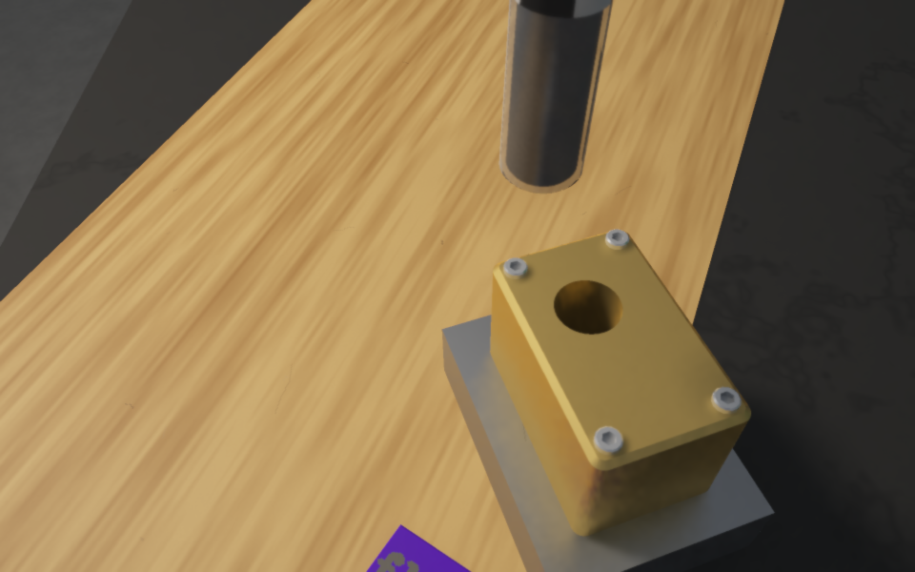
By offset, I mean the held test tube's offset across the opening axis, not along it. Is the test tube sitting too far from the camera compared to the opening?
No
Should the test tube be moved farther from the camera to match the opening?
Yes
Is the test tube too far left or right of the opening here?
left
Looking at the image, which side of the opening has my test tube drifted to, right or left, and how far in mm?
Left, 15.1 mm
